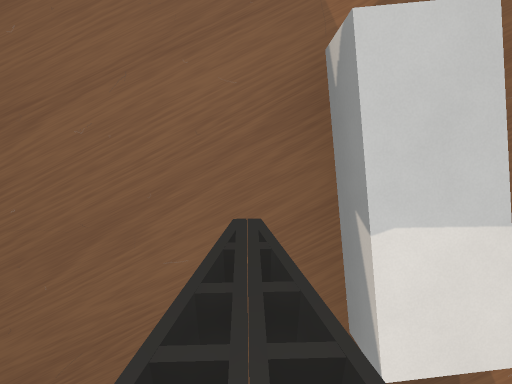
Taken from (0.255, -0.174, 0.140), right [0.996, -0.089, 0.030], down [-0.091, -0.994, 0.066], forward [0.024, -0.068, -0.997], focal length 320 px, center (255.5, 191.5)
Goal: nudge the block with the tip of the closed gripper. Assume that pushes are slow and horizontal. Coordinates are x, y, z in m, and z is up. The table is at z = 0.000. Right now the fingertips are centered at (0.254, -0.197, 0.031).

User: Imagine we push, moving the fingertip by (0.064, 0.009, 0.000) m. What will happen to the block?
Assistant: It slides along with almost no turn.

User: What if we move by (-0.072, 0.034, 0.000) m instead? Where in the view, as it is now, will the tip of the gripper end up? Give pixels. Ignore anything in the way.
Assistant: (22, 158)

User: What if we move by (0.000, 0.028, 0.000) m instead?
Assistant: (240, 155)
